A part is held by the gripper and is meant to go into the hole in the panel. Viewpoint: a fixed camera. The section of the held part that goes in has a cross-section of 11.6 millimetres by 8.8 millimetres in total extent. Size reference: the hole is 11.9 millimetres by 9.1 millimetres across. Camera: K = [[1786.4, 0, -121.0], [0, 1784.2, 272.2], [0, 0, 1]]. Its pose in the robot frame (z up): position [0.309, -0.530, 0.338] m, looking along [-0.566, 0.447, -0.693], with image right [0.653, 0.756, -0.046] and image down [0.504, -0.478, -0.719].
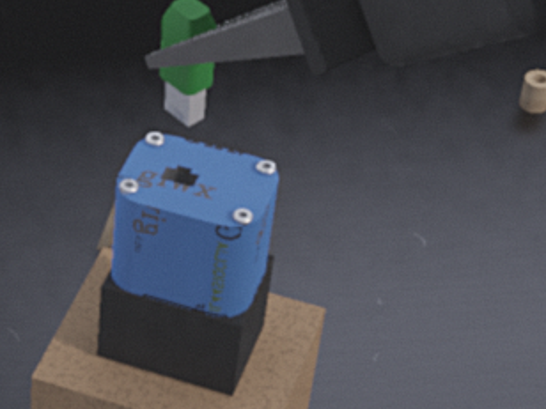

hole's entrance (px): (179, 176)
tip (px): (184, 113)
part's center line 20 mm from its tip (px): (186, 67)
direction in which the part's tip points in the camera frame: [0.08, 0.67, 0.74]
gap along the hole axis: 26 mm
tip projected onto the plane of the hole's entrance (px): (178, 173)
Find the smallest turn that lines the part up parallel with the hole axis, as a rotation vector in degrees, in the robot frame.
[-4, -1, 0]
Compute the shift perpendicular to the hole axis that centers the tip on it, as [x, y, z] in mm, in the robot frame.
[1.4, -1.0, 0.0]
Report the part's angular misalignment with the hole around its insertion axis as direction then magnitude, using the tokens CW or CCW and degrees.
CW 30
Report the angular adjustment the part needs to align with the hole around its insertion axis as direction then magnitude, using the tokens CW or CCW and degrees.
CCW 30
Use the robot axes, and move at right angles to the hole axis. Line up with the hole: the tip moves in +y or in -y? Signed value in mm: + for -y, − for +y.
1
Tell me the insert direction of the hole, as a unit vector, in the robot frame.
[0.00, 0.00, -1.00]
